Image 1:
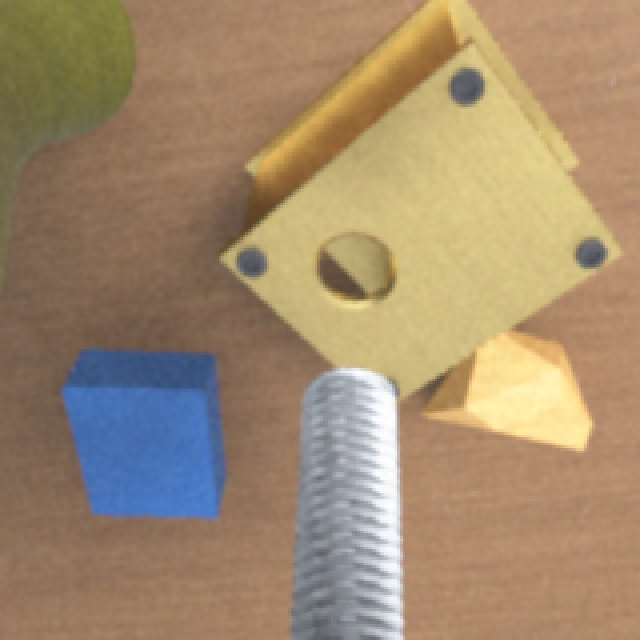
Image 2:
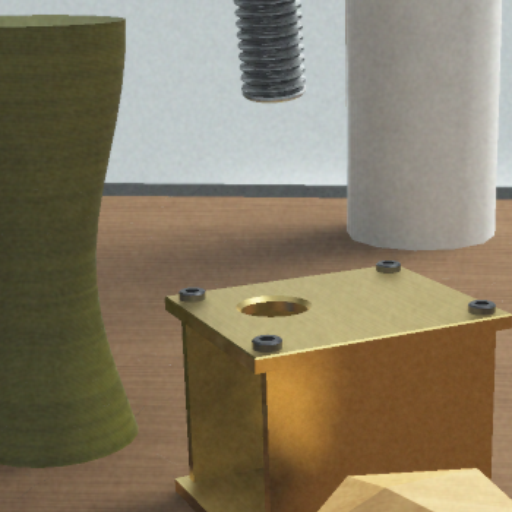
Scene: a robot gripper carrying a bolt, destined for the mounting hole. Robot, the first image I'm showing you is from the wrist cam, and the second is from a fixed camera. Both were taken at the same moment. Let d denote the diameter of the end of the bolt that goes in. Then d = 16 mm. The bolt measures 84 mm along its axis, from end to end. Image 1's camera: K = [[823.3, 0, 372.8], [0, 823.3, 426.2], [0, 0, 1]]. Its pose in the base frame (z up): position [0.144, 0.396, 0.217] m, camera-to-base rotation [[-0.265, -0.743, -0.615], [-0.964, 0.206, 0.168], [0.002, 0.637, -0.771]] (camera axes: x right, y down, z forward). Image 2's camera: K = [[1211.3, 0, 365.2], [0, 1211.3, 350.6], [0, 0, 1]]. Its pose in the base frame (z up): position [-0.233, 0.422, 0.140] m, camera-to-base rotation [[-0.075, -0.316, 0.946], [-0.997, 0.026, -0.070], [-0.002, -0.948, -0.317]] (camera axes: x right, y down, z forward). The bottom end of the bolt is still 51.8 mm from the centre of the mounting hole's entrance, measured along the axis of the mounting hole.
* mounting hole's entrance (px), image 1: (354, 272)
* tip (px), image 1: (350, 397)
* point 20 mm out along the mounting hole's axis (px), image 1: (353, 320)
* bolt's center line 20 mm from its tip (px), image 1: (348, 495)
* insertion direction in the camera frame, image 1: [0.00, -0.64, 0.77]
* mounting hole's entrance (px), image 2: (274, 306)
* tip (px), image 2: (274, 93)
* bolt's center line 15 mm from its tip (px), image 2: (269, 30)
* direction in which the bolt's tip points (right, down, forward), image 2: [0.04, 0.86, 0.50]
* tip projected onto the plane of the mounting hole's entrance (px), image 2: (279, 300)
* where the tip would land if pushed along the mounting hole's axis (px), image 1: (354, 252)
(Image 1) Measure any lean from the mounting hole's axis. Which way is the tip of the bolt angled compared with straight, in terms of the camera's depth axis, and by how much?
Toward the camera, 12°
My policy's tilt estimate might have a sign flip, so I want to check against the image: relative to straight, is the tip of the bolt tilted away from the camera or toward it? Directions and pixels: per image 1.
The tip is tilted toward the camera.
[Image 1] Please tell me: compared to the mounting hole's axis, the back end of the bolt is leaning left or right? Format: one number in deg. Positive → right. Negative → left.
1
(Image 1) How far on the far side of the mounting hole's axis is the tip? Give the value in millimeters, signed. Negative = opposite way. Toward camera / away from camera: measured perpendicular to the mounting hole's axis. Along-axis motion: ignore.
-4.9
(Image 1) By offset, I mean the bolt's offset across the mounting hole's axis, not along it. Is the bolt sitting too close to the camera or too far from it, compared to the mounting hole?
Too close
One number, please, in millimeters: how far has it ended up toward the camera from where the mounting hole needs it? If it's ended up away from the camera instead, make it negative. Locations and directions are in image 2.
-4.7 mm
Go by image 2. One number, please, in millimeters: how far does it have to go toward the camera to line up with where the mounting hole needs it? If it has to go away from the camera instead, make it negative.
+4.7 mm
